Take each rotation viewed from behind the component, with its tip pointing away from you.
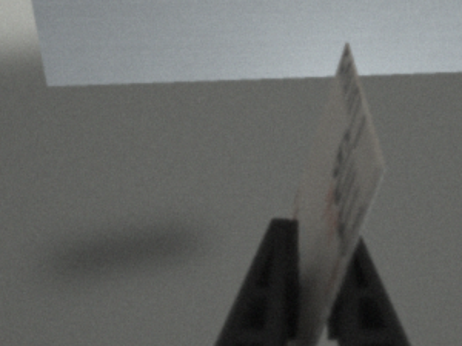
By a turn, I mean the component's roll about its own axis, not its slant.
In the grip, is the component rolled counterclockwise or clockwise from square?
Clockwise
